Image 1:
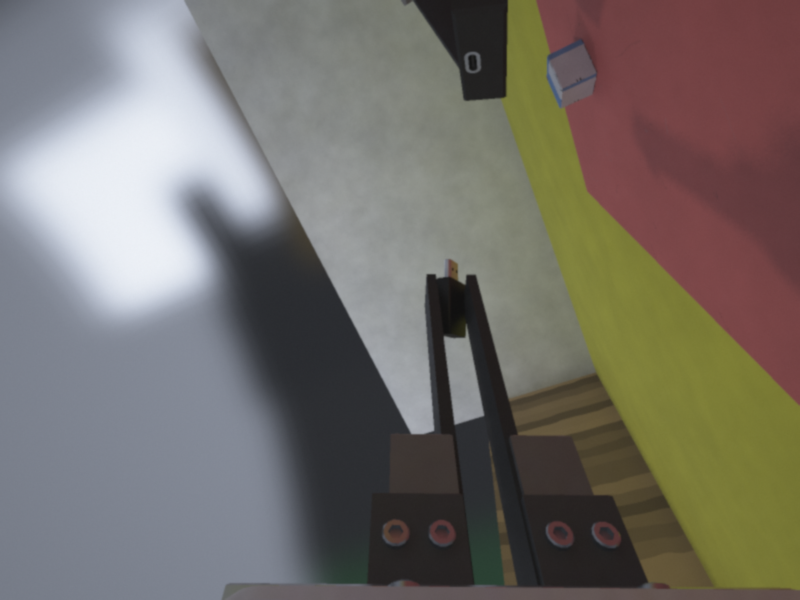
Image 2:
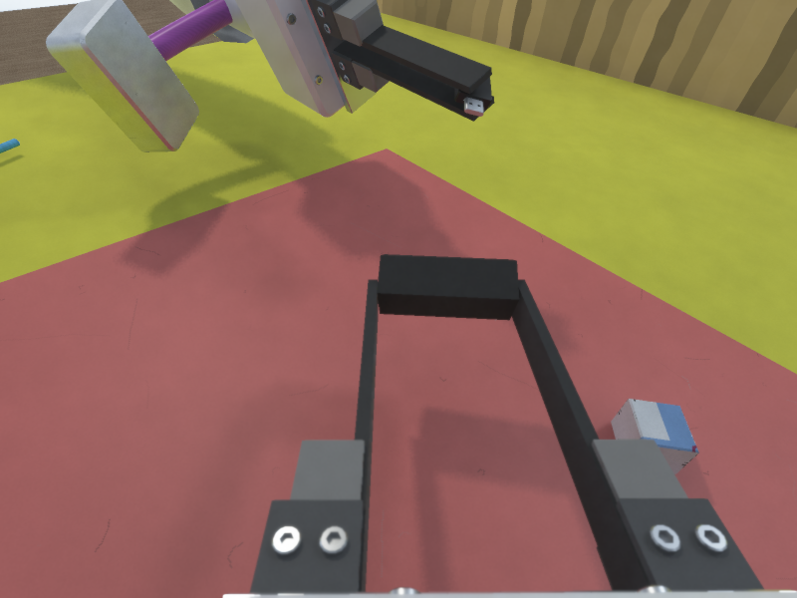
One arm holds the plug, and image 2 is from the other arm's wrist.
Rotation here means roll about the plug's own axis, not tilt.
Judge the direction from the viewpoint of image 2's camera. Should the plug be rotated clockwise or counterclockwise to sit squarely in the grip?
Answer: Counterclockwise

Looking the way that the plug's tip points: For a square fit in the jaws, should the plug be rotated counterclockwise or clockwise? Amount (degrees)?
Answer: Clockwise, 29°

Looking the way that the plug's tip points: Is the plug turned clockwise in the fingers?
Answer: No

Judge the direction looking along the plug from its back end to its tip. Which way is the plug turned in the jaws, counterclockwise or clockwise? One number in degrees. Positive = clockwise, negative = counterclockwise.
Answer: -29
